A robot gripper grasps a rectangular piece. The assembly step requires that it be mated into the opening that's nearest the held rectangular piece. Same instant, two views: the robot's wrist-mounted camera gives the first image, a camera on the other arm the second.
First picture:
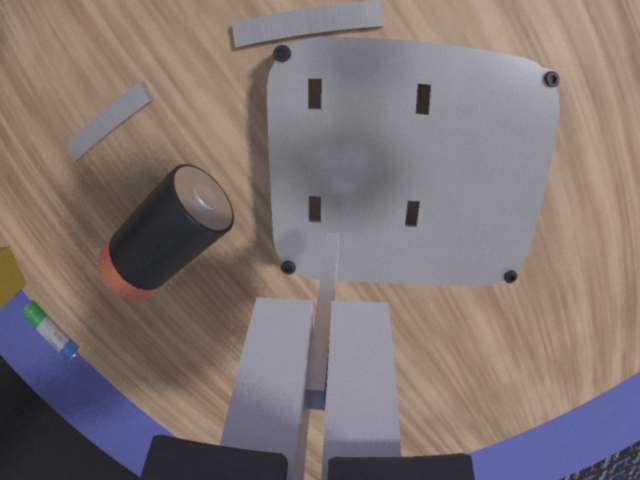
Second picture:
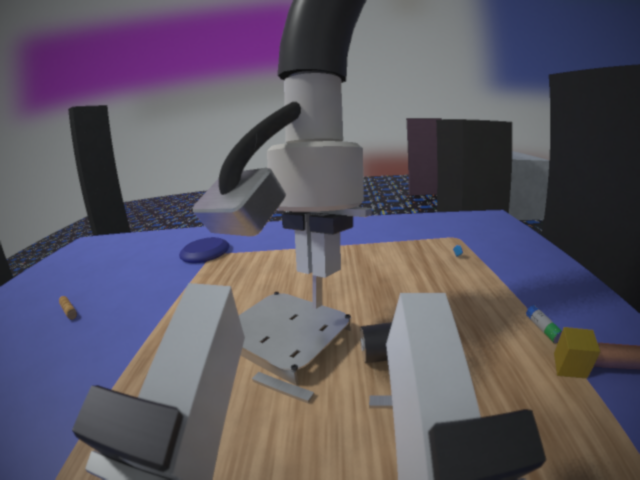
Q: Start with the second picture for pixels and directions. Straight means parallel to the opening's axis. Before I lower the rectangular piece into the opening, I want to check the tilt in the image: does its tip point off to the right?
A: No
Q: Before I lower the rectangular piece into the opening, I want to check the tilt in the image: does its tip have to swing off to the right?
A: Yes
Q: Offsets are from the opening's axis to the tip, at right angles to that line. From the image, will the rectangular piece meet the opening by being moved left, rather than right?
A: No
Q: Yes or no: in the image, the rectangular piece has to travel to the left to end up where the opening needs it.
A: No
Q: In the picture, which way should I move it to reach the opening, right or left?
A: right
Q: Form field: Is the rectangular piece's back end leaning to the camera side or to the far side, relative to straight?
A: The back end leans 8° to the far side.
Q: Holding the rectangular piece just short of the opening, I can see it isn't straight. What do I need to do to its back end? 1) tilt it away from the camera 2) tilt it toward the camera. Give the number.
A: 2
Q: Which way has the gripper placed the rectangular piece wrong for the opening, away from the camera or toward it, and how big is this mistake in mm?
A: Away from the camera, 8 mm.
